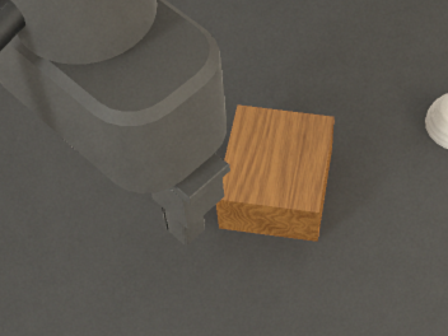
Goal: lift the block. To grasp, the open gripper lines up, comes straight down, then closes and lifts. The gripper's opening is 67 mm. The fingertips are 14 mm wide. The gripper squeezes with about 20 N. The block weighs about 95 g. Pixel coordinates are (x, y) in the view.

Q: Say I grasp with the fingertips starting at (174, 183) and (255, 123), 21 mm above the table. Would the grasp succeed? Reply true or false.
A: false
